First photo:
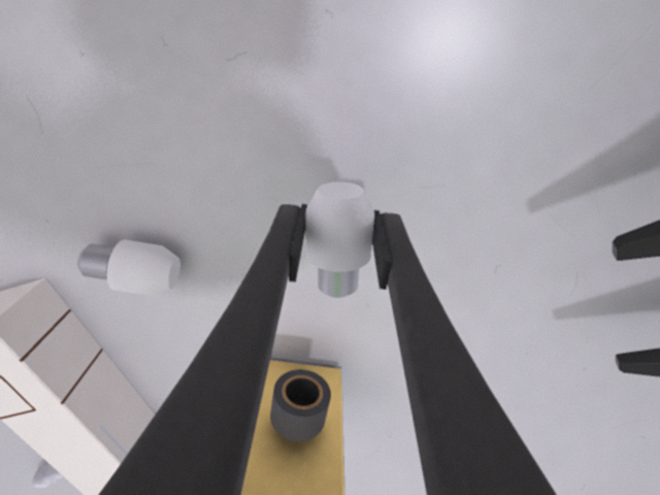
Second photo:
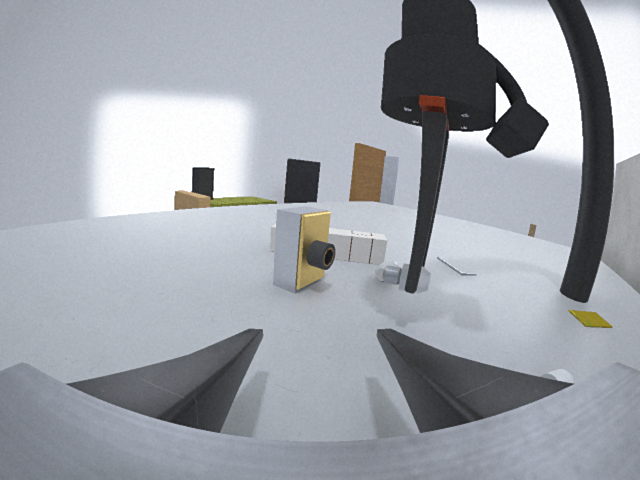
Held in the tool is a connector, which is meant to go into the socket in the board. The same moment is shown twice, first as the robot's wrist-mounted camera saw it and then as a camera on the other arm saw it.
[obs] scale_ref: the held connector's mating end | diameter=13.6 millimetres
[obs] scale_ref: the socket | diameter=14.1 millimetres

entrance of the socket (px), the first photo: (302, 391)
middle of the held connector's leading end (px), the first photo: (337, 289)
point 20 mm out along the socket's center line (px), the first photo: (309, 355)
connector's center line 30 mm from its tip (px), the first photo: (339, 207)
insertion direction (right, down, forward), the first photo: [-0.16, 0.86, 0.47]
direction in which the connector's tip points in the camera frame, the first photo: [-0.01, 0.86, 0.51]
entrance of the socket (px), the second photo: (328, 257)
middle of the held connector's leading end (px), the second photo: (383, 273)
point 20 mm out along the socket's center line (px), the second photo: (349, 262)
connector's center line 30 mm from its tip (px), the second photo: (422, 280)
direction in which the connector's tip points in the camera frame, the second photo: [-0.91, -0.16, 0.39]
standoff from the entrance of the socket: 52.6 mm
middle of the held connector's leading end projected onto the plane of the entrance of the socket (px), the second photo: (325, 256)
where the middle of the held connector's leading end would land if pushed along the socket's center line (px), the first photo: (315, 395)

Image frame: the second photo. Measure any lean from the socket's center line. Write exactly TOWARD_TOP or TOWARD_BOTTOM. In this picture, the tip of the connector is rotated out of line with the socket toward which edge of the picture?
TOWARD_BOTTOM

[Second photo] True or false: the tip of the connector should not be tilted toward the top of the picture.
False

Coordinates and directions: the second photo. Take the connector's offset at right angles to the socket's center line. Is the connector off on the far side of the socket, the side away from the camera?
No

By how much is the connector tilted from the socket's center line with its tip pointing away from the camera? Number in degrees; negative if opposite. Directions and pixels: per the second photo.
-8

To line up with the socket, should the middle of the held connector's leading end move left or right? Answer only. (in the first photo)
left

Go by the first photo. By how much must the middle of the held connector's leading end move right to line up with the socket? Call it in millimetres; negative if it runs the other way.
-5.3
